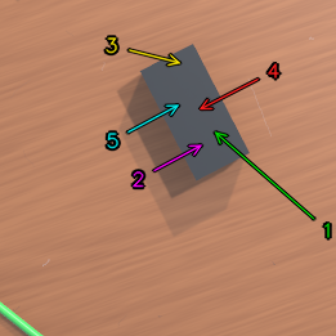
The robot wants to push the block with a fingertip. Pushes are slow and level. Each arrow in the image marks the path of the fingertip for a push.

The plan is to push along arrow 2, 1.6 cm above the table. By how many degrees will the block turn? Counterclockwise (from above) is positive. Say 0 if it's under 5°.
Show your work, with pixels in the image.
The push goes from (154, 170) to (200, 145).
In the image, it goes mostly right.
The center of mass is at (194, 112).
The push's line passes below the center of mass.
Pushing right, below the center of mass, turns it counterclockwise.
Answer: 22
